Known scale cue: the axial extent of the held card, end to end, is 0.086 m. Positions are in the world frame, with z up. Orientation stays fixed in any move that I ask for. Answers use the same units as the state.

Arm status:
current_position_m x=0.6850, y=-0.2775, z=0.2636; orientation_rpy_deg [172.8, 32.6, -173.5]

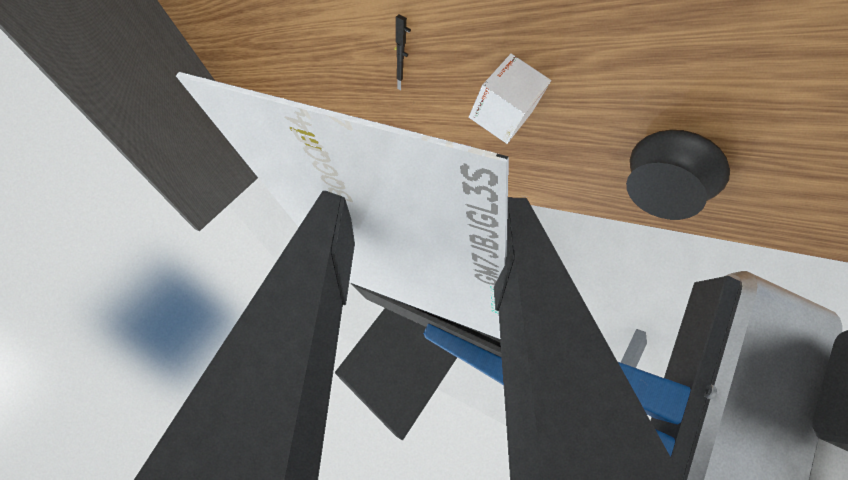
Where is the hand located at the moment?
x=0.6850, y=-0.2775, z=0.2636
